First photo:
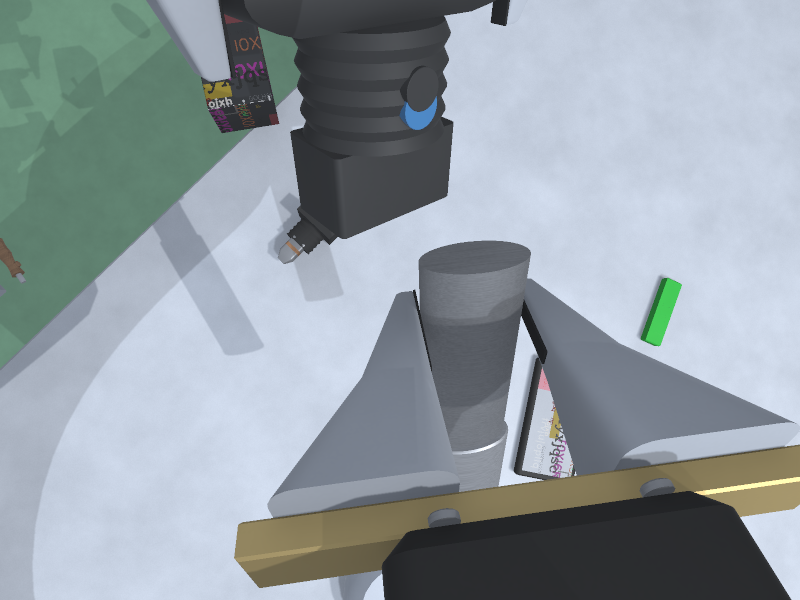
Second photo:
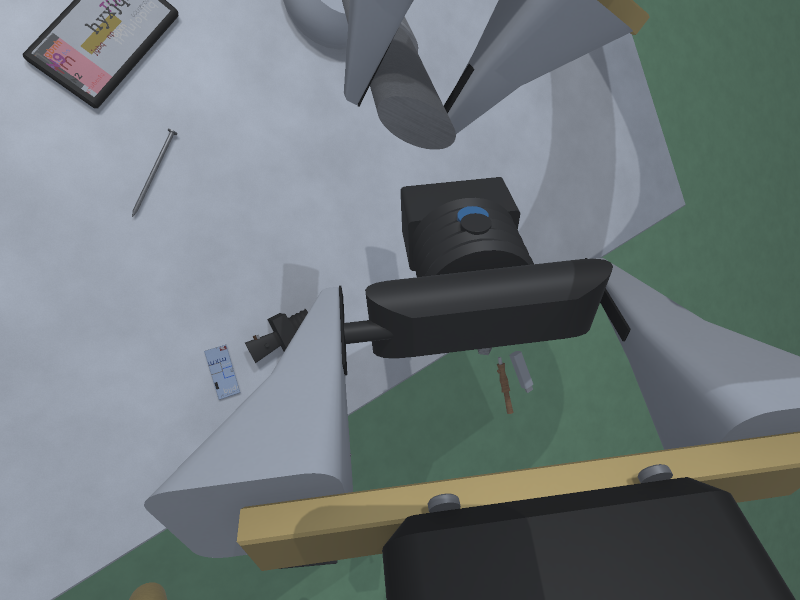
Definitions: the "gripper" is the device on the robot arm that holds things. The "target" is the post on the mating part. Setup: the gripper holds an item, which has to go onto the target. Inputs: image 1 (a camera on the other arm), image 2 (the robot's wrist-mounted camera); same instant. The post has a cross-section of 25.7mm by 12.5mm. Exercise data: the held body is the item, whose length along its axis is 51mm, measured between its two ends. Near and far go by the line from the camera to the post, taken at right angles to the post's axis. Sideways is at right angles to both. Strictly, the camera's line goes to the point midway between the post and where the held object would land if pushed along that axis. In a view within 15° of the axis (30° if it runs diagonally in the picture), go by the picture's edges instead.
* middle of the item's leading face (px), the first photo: (375, 201)
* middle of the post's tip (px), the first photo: (474, 256)
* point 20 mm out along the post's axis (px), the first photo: (480, 174)
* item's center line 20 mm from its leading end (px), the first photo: (373, 116)
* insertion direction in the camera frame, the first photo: [0.05, 0.76, 0.65]
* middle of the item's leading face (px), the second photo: (450, 206)
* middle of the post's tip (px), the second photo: (417, 124)
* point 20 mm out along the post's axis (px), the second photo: (432, 162)
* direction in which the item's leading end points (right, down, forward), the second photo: [-0.12, -0.71, 0.70]
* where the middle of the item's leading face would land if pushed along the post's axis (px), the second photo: (445, 192)
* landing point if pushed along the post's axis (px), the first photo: (378, 229)
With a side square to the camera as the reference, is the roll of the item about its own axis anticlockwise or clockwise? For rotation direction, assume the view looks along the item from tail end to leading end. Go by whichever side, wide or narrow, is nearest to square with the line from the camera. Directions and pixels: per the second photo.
clockwise
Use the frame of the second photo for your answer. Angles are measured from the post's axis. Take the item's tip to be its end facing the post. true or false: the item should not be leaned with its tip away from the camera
true
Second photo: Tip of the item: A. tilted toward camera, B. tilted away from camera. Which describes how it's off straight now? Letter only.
B
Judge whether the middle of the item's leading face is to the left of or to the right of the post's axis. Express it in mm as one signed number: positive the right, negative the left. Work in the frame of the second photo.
+0.3
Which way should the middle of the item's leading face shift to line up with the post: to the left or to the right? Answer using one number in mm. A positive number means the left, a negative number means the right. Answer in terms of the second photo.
+0.3
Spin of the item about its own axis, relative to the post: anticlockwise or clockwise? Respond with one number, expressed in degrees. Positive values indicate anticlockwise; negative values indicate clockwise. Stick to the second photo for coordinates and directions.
+33
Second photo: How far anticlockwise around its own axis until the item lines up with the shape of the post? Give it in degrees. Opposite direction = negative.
-33
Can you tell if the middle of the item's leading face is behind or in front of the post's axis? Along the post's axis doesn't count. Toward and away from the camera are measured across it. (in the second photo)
behind
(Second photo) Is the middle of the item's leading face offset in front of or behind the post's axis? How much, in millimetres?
25.8 mm behind
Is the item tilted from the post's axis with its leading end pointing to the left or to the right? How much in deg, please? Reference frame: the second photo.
1° right
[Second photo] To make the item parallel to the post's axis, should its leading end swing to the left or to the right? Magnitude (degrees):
1° left
